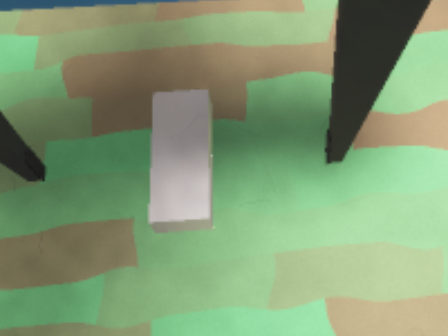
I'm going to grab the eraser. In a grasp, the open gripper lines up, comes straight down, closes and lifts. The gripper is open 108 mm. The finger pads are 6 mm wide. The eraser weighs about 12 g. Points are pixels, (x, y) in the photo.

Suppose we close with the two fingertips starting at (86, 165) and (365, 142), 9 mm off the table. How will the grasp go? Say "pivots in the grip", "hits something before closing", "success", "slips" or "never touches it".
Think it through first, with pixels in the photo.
Way in: clear.
The fingers overlap it by 3 mm from their tips.
Width at the pads: 21 mm
Once gripped, the pads press on it head-on.
Weight: about 12 g
Center of mass: (182, 159), 1 mm horizontally from the middle of where it's gripped
The pads can hold that.
Answer: success
